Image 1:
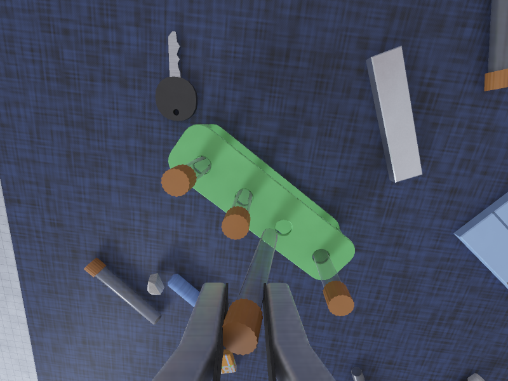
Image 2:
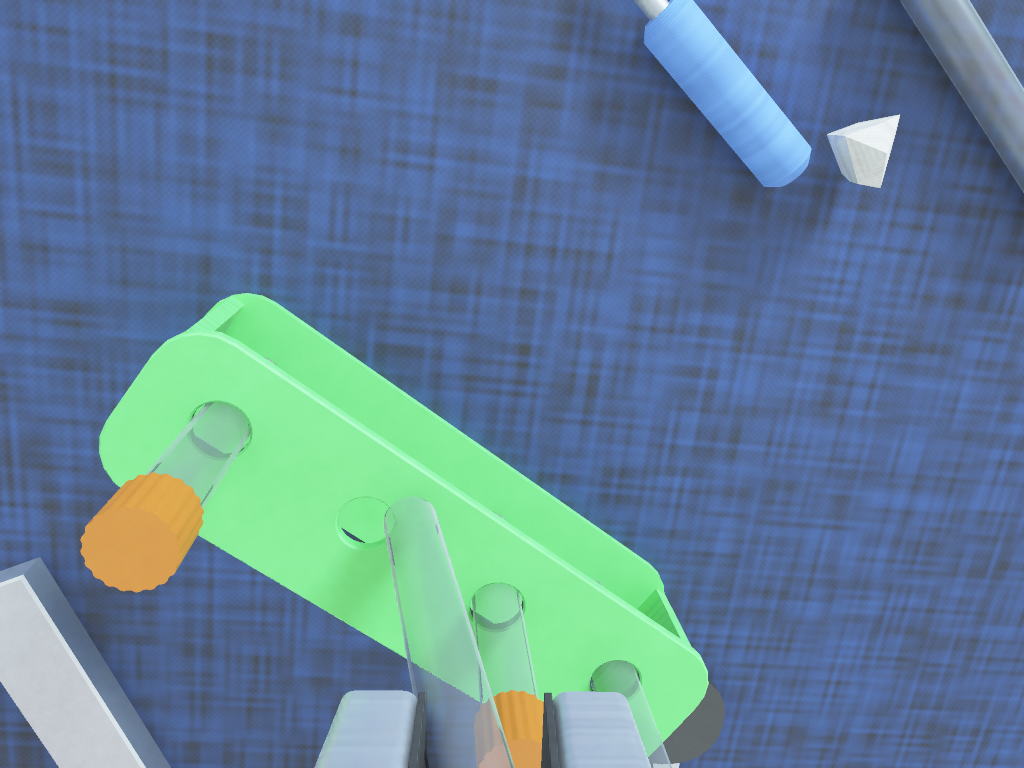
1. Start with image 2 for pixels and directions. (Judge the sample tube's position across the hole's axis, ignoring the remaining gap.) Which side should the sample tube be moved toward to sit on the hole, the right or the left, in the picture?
left
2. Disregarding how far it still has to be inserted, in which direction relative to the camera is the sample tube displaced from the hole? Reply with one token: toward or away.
toward
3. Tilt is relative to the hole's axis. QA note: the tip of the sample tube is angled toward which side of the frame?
Left
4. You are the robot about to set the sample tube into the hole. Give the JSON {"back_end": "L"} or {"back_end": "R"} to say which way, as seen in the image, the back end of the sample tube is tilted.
{"back_end": "R"}
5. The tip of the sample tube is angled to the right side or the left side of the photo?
It is angled to the left side.
